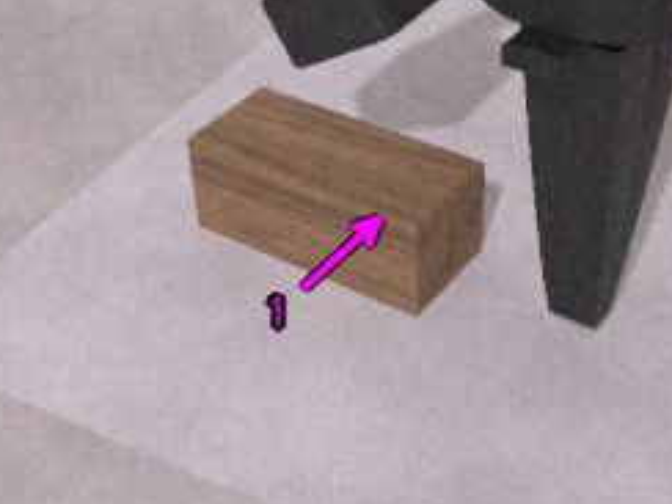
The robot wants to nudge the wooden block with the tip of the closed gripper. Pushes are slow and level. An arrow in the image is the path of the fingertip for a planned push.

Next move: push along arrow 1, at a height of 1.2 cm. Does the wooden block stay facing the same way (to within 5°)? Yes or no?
No
